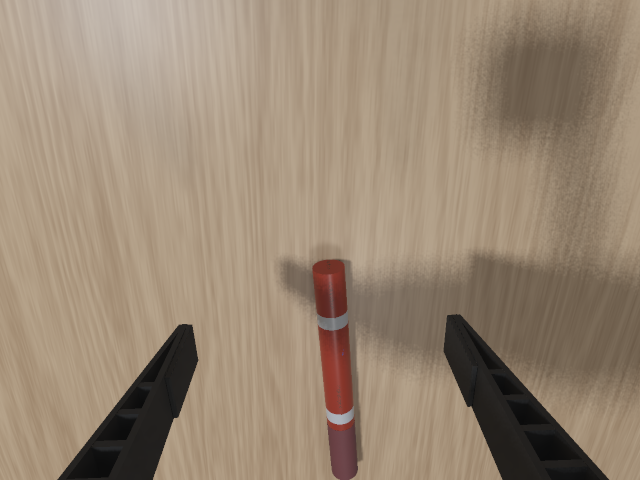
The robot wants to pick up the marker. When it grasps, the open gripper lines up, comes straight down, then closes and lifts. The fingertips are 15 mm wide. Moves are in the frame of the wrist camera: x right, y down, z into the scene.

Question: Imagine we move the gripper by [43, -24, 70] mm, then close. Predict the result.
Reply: A finger hits the marker on the way in.

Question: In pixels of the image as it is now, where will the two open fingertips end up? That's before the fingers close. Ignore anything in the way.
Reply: [318, 262] and [490, 256]

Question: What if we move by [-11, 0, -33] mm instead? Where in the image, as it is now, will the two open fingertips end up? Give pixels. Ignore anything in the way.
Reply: [122, 369] and [436, 357]

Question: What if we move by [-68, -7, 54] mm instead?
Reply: [81, 301] and [267, 295]

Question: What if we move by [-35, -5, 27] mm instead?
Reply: [128, 315] and [341, 307]

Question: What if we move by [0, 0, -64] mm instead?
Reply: [110, 412] and [529, 396]

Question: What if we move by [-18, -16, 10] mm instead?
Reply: [154, 293] and [389, 285]

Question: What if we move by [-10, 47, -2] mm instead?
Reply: [164, 479] and [417, 469]

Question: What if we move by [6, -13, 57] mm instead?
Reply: [241, 287] and [425, 281]

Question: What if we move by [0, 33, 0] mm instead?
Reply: [195, 438] and [444, 428]
